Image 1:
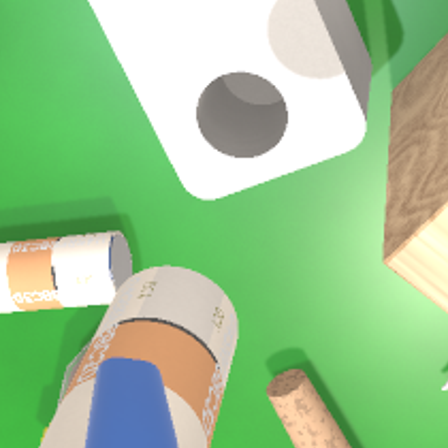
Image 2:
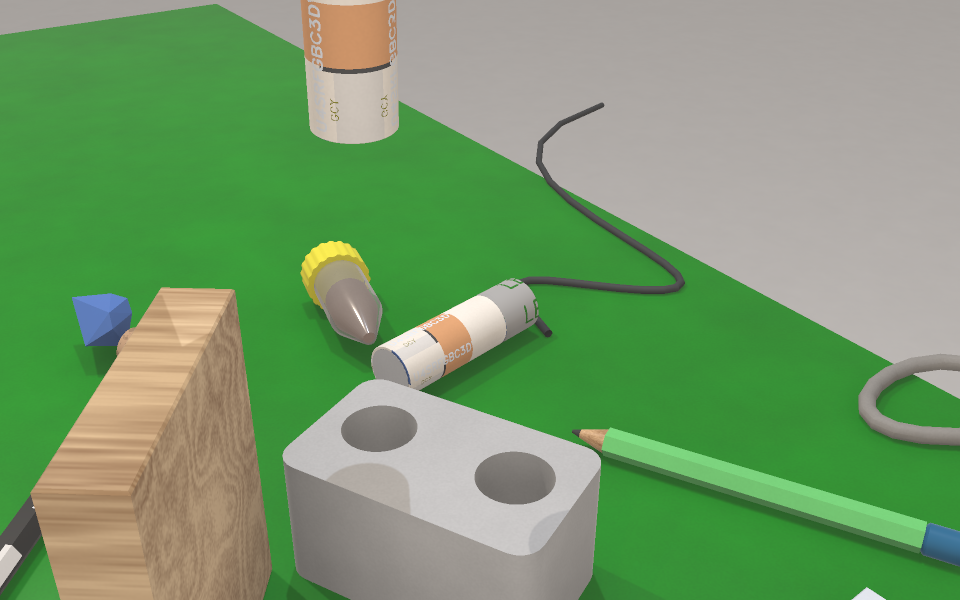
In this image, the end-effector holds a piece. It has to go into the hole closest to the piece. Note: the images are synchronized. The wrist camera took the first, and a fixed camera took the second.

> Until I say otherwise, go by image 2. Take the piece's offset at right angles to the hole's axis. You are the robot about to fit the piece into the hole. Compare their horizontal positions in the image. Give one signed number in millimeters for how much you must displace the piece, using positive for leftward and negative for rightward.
-1.8 mm
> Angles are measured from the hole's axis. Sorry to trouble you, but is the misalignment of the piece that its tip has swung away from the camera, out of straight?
Yes
